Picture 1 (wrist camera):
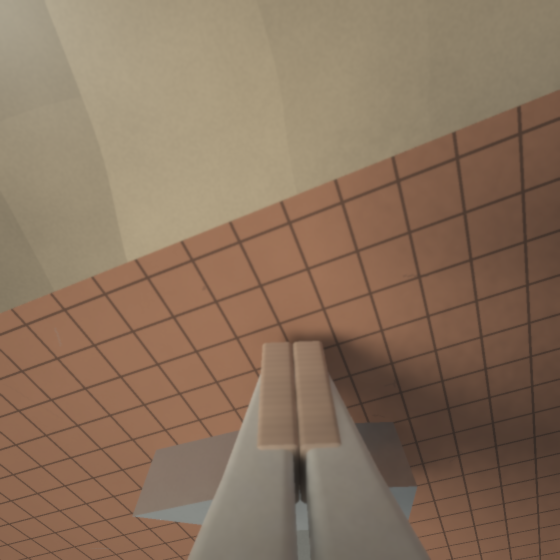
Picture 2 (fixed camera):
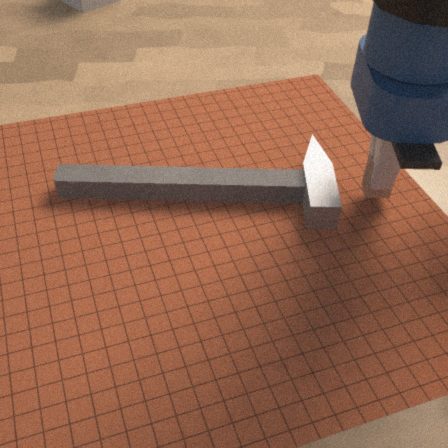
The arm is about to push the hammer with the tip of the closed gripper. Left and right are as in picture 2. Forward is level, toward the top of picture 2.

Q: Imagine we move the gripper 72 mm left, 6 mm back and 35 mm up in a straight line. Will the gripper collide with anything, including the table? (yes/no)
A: yes
